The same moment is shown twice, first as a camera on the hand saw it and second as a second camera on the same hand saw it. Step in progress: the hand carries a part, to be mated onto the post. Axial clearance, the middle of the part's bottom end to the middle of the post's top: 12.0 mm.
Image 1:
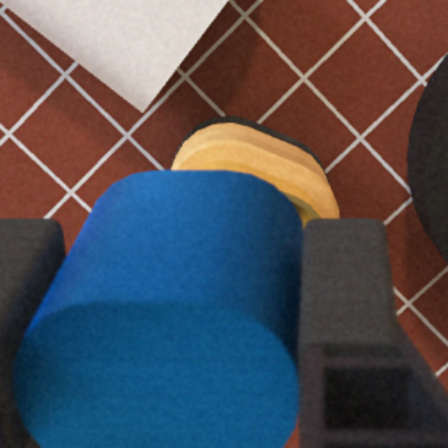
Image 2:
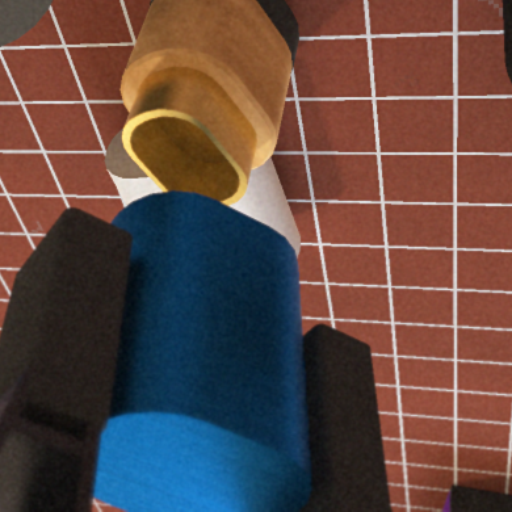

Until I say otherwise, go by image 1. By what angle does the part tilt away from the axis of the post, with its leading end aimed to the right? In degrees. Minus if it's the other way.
4

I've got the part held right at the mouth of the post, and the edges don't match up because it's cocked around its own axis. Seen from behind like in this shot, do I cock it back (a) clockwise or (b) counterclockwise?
a

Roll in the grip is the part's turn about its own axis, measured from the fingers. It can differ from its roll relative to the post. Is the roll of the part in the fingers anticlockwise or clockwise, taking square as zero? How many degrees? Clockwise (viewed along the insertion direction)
0 deg

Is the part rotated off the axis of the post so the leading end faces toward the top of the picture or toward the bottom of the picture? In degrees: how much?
Up, 11 deg

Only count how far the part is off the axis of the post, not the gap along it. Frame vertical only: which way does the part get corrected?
Toward the bottom

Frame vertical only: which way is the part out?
Toward the top

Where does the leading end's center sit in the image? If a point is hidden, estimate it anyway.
(196, 246)

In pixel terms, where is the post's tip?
(250, 232)

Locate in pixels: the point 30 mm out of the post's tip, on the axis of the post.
(251, 301)

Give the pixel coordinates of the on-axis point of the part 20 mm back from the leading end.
(174, 328)

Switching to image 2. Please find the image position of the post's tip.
(185, 162)

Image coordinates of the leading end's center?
(201, 256)

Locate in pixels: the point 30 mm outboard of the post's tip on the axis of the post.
(130, 346)

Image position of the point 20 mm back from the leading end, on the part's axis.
(194, 381)

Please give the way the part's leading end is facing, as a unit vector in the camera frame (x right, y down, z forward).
[0.05, -0.65, 0.76]

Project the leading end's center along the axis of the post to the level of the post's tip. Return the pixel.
(218, 189)

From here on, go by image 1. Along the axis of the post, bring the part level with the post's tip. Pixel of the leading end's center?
(201, 223)
